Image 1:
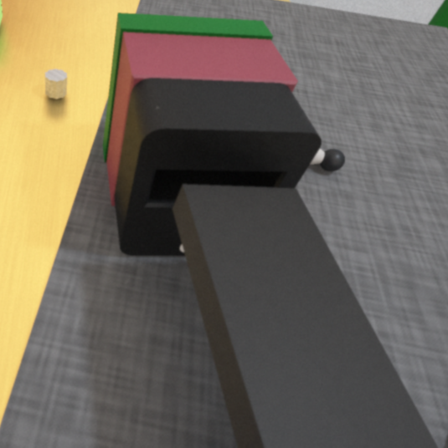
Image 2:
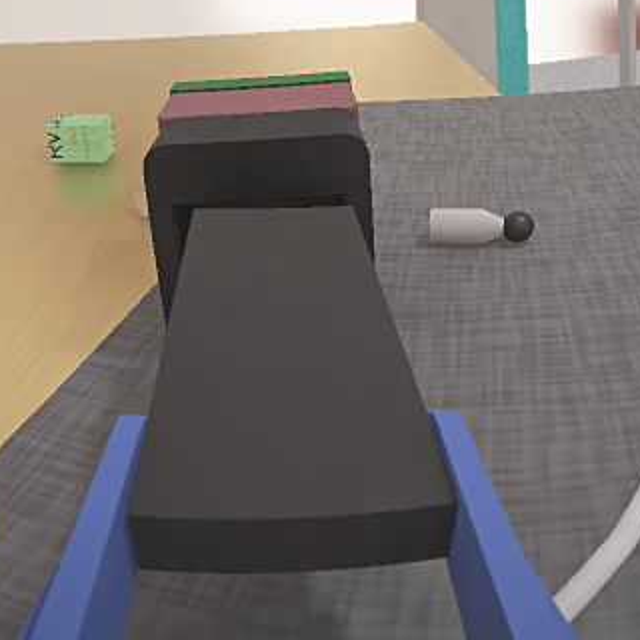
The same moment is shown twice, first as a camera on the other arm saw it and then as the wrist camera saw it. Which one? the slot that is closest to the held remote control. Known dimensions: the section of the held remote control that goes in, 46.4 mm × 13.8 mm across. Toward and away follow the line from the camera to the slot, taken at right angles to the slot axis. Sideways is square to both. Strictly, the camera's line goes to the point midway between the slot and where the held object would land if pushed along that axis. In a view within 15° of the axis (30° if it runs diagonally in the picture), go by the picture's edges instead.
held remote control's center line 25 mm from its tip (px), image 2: [276, 267]
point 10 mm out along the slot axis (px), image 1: [219, 208]
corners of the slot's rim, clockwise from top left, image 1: [156, 171], [283, 173], [264, 206], [147, 205]
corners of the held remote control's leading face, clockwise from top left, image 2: [194, 208], [352, 205], [351, 247], [196, 250]
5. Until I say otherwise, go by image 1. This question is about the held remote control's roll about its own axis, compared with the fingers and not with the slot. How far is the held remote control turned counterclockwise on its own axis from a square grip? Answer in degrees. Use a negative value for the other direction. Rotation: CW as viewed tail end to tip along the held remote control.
0
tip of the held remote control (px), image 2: [273, 229]
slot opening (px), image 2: [261, 232]
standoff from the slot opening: 9.5 mm
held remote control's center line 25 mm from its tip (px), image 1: [254, 250]
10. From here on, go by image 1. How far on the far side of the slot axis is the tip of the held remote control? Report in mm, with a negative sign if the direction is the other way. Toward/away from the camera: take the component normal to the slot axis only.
-2.2
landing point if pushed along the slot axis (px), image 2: [274, 217]
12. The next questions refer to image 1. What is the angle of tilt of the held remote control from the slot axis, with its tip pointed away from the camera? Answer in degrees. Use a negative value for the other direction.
-1
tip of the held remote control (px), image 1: [233, 198]
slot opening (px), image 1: [213, 190]
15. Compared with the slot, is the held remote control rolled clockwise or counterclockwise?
clockwise
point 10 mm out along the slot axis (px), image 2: [260, 245]
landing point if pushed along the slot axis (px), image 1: [227, 181]
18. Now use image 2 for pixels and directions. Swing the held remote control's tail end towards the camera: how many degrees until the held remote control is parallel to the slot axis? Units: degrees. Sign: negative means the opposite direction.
0
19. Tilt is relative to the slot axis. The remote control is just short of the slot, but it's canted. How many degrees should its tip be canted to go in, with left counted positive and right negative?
-2°
